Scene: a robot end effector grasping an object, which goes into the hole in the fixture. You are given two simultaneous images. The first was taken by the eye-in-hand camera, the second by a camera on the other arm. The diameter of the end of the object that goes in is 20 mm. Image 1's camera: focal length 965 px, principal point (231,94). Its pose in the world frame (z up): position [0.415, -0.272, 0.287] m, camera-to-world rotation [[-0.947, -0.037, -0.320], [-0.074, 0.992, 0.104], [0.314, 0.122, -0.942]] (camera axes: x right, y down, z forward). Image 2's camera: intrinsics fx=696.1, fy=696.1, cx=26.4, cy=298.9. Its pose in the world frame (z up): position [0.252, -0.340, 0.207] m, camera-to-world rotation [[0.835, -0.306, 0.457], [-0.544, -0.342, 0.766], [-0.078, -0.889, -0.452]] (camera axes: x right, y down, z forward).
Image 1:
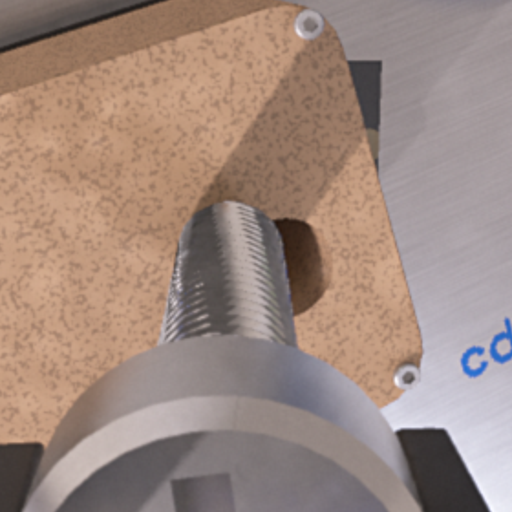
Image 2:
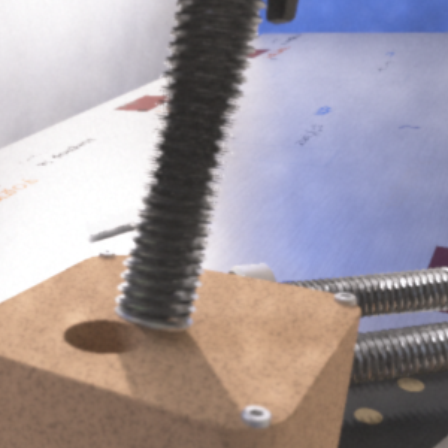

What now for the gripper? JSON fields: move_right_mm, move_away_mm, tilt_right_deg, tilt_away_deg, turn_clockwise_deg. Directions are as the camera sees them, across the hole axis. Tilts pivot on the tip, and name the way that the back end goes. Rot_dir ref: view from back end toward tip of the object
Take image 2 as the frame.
{"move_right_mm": -11.6, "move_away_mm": -4.3, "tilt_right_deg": -9, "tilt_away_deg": -9, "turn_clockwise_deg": 0}
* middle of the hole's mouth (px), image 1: (282,269)
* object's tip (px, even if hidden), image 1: (229,250)
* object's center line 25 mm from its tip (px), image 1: (228,299)
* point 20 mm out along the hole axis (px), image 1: (313,307)
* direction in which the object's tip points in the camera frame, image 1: [0.00, -0.15, 0.99]
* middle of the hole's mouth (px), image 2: (104,336)
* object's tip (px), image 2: (151,320)
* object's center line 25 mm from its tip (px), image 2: (173,222)
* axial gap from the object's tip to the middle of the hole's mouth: 3.0 mm
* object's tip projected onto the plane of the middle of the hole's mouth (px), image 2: (151,331)
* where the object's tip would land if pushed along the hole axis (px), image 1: (226,245)

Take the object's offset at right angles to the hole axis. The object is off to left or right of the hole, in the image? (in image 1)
Left

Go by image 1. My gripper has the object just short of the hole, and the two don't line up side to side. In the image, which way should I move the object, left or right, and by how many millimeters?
Right, 11.1 mm
